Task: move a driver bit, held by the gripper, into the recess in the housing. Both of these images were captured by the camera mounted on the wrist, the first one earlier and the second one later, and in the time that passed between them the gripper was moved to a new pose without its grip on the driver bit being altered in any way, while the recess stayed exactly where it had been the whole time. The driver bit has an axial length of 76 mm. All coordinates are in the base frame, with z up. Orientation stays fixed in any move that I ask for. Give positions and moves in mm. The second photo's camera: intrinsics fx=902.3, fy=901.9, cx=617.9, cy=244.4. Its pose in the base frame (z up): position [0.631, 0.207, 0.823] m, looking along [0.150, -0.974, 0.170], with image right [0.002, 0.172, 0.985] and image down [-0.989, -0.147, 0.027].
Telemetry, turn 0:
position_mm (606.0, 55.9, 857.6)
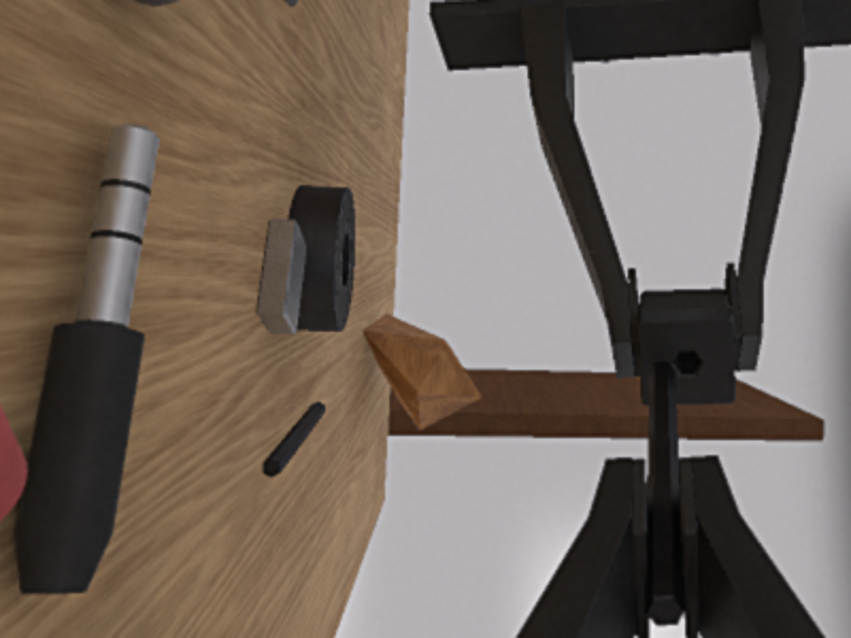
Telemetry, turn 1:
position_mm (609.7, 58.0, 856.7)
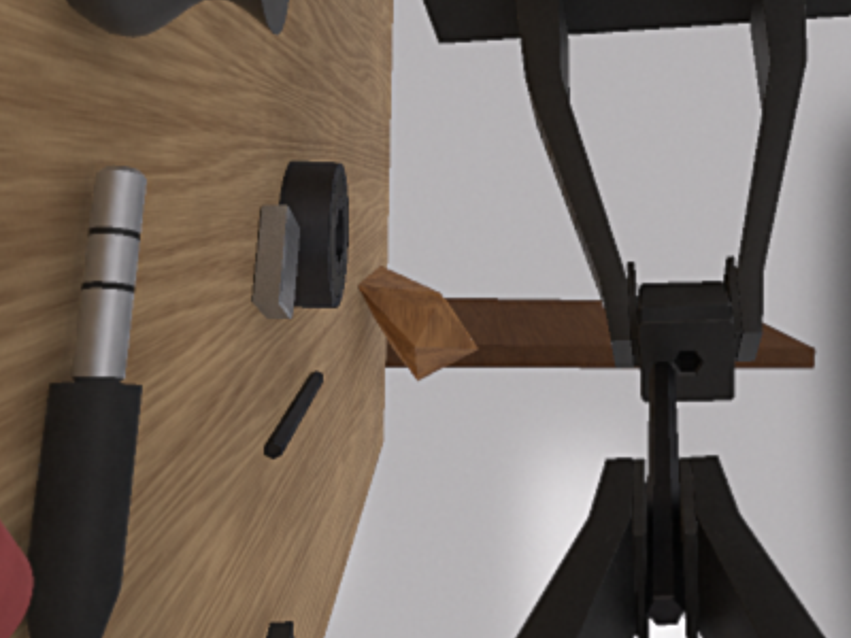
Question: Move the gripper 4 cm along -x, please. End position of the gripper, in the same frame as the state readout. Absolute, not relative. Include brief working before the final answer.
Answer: Now at (609.7, 58.0, 856.7)
Move by (-40.0, 0.0, 0.0)
x: 609.7 - 40.0 = 569.7
y: 58.0 + 0.0 = 58.0
z: 856.7 + 0.0 = 856.7
Final answer: (569.7, 58.0, 856.7)
